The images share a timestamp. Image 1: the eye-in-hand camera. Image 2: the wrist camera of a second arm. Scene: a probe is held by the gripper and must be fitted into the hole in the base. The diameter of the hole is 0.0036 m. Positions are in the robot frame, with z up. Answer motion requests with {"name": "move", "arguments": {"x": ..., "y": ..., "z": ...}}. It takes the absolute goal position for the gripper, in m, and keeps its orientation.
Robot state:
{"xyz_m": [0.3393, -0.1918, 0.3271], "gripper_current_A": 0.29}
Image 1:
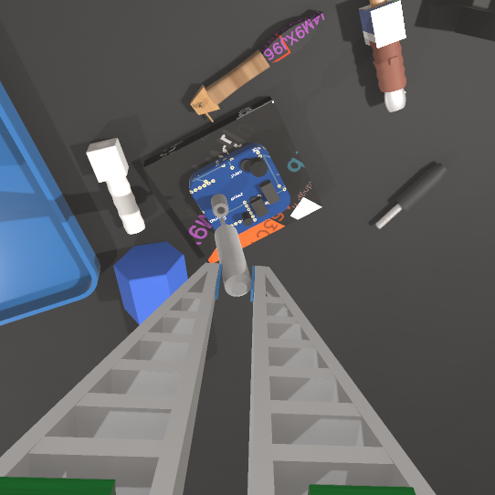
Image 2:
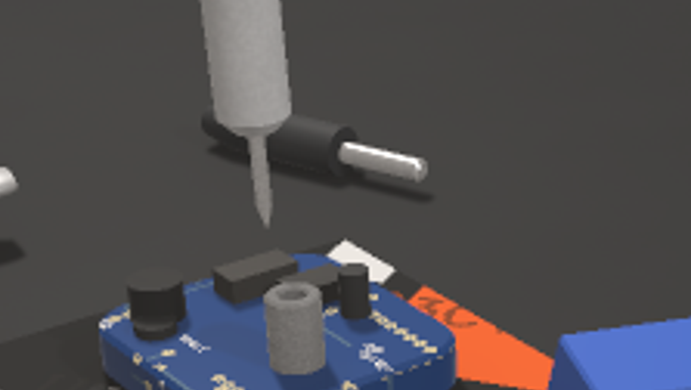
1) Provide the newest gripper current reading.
0.29 A
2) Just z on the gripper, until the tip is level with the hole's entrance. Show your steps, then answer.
Now at [0.3393, -0.1918, 0.3271]
Move by [0.0000, 0.0000, -0.0101]
x: 0.3393 + 0.0000 = 0.3393
y: -0.1918 + 0.0000 = -0.1918
z: 0.3271 - 0.0101 = 0.3170
Answer: {"name": "move", "arguments": {"x": 0.3393, "y": -0.1918, "z": 0.3170}}
